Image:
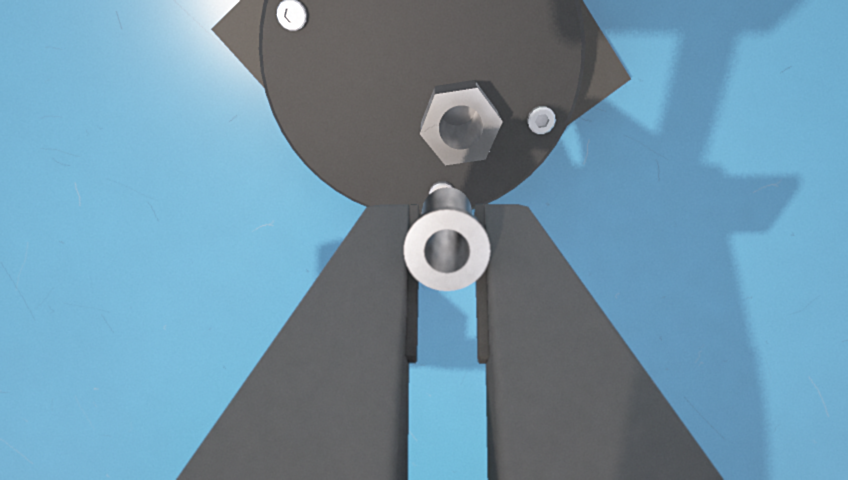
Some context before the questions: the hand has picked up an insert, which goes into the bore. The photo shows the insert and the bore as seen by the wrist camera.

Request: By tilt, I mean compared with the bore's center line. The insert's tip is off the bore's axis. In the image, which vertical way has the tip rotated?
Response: Down
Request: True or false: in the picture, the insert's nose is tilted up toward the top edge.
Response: False
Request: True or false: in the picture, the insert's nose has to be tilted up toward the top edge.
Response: True
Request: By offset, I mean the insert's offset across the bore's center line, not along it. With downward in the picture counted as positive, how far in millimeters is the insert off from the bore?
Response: +3 mm
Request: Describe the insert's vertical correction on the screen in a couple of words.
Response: Move it up
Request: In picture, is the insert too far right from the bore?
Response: No
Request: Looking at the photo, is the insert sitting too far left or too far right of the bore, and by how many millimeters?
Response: Too far left, 4 mm
